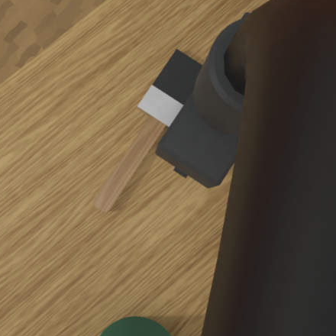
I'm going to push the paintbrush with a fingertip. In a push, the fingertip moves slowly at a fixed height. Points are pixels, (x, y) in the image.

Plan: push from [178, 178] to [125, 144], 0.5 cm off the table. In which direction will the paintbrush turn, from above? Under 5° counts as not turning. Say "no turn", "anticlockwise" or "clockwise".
clockwise
